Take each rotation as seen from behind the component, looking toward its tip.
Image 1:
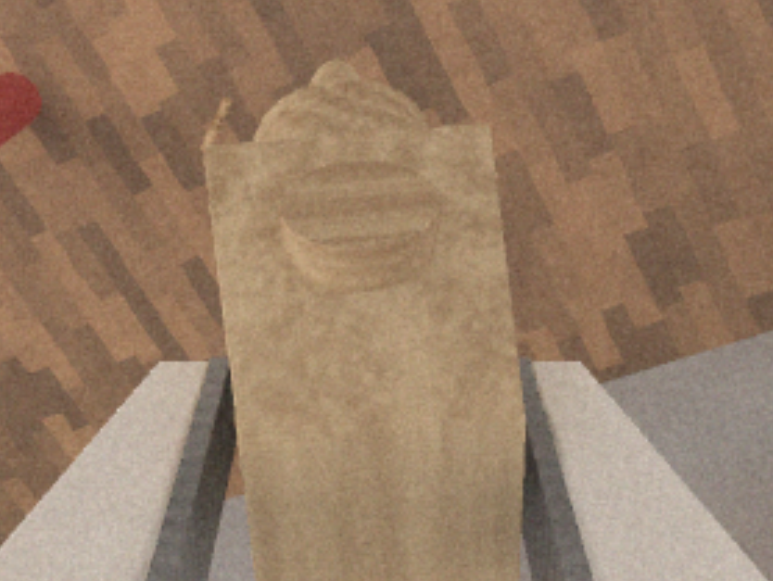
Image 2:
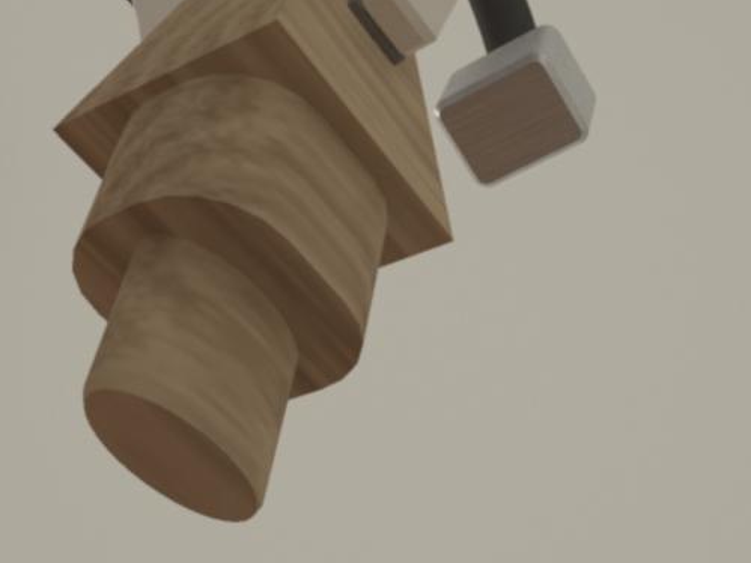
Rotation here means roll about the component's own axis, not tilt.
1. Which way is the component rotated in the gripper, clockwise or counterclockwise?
Counterclockwise

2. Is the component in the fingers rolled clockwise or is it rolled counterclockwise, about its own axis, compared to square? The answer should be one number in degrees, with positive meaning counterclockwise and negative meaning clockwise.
2.0
